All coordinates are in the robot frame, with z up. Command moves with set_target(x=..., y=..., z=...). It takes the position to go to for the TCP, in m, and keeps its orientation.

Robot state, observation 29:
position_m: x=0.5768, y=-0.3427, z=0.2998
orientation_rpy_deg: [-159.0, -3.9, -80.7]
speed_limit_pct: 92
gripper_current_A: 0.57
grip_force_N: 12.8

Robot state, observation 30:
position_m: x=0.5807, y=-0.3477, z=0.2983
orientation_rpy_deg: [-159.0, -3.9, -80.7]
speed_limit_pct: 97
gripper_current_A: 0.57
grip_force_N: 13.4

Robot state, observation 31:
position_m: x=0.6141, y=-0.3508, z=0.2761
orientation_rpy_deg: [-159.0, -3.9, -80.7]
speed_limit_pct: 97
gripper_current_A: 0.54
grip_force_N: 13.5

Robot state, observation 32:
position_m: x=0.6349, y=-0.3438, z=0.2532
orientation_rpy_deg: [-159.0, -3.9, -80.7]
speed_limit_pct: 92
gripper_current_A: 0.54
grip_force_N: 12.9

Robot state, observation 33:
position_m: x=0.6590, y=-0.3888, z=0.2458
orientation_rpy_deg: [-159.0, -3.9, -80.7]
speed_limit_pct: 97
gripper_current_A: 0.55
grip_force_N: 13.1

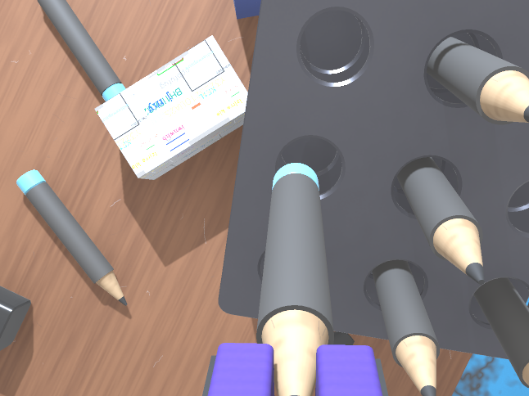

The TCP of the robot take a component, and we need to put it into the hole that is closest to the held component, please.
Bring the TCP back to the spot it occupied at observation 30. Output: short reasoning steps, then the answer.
Now at x=0.6590, y=-0.3888, z=0.2458
Move by x=-0.0783, y=0.0411, z=0.0525
x: 0.6590 - 0.0783 = 0.5807
y: -0.3888 + 0.0411 = -0.3477
z: 0.2458 + 0.0525 = 0.2983
Final answer: set_target(x=0.5807, y=-0.3477, z=0.2983)
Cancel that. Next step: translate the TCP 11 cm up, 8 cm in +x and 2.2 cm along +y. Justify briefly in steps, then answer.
Now at x=0.6590, y=-0.3888, z=0.2458
Move by x=0.0800, y=0.0220, z=0.1100
x: 0.6590 + 0.0800 = 0.7390
y: -0.3888 + 0.0220 = -0.3668
z: 0.2458 + 0.1100 = 0.3558
Final answer: set_target(x=0.7390, y=-0.3668, z=0.3558)
